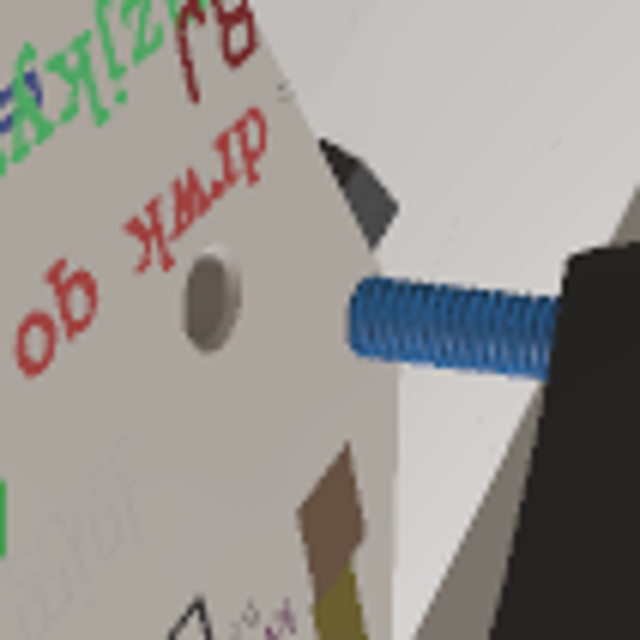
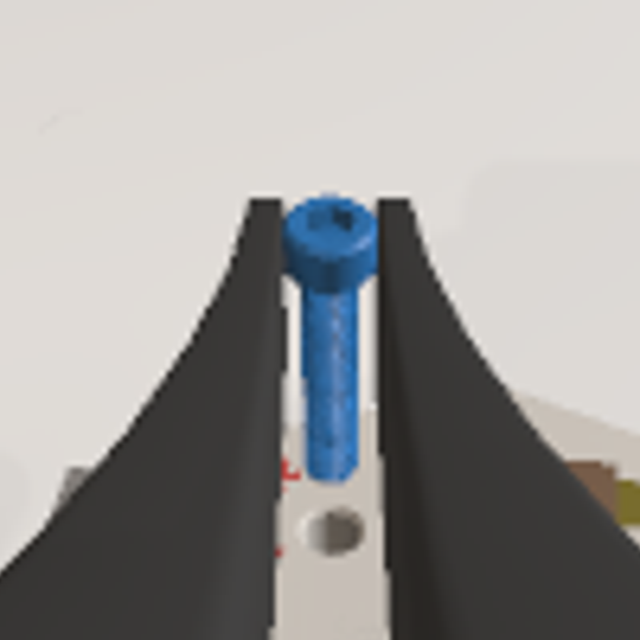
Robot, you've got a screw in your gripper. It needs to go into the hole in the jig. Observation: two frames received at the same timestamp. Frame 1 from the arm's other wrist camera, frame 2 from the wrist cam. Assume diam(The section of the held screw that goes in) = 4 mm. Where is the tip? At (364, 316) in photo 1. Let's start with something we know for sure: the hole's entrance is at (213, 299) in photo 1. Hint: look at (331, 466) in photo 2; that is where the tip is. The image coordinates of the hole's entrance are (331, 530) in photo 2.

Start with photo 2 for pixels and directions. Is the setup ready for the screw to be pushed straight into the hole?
Yes. It's lined up and straight, so push it straight in.
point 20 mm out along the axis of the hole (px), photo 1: (609, 345)
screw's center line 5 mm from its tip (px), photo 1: (463, 328)
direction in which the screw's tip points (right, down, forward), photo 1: [-0.96, -0.09, 0.26]
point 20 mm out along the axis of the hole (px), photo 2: (330, 353)
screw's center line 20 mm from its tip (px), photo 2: (329, 269)
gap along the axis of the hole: 7.9 mm
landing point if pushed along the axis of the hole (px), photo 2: (331, 530)
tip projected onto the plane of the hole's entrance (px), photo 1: (213, 298)
